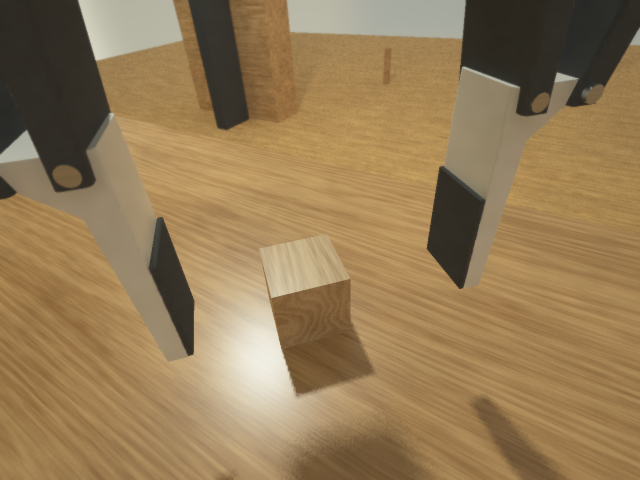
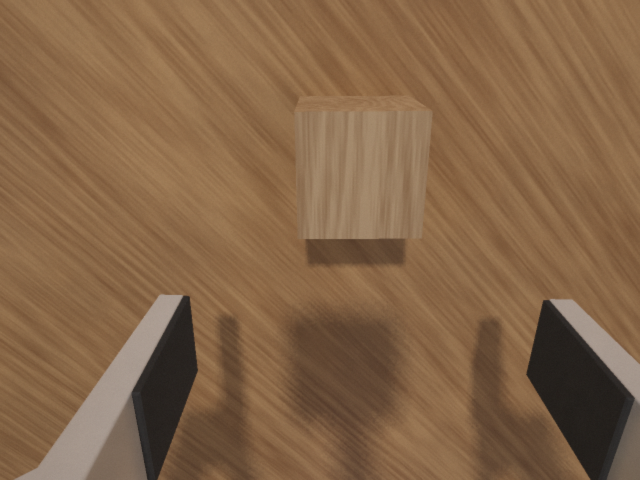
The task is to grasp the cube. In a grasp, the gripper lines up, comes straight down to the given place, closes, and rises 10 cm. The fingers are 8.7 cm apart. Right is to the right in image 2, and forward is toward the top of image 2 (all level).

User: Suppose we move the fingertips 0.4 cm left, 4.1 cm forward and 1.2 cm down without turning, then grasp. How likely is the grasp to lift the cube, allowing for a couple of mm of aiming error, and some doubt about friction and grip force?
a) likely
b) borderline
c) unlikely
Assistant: c

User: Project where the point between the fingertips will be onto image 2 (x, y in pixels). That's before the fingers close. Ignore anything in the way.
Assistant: (351, 167)

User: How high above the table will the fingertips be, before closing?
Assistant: 3.7 cm

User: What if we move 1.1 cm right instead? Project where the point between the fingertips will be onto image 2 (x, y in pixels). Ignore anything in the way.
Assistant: (406, 336)

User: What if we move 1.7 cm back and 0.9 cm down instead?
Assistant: (359, 367)

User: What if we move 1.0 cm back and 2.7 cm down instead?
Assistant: (355, 313)

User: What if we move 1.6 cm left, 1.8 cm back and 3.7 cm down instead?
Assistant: (306, 316)

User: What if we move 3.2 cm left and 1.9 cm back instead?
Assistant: (245, 395)

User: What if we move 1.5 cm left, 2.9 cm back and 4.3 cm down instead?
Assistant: (310, 333)

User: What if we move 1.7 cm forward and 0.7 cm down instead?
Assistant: (365, 263)
